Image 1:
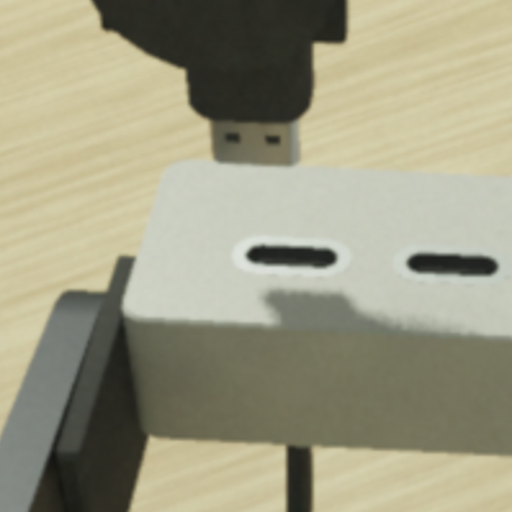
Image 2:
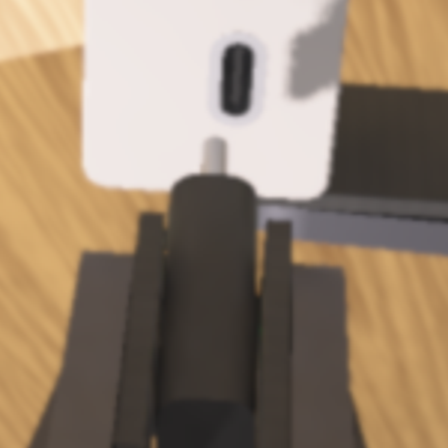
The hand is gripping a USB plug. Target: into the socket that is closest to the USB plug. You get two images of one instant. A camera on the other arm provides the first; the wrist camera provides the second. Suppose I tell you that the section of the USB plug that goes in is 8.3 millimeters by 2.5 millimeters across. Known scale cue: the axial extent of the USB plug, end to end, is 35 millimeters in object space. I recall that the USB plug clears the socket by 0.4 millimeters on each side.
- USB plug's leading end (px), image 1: (256, 159)
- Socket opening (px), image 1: (291, 256)
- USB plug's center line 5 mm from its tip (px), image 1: (253, 116)
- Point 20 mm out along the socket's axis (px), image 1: (283, 84)
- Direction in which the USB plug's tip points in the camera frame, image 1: [-0.05, 0.74, 0.67]
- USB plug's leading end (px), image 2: (213, 168)
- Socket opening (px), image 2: (237, 80)
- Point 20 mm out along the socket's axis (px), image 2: (229, 210)
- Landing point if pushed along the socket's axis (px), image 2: (218, 104)
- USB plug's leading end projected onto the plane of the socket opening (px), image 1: (262, 243)
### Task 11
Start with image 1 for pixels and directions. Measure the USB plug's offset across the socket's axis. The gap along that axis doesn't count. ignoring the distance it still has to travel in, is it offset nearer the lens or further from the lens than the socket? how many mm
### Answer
further from the lens, 2.2 mm
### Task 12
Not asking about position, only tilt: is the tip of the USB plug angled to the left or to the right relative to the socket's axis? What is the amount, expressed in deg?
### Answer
Right, 0.3°
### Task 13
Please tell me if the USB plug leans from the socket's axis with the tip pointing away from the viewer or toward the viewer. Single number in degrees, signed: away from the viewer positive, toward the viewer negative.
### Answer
1.2
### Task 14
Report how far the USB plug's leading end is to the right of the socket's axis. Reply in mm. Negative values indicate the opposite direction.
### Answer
-2.8
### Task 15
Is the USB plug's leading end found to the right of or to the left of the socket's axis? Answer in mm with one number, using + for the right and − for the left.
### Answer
-2.8
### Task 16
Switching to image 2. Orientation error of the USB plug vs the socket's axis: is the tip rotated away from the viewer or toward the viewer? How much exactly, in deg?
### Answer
Toward, 0.1°
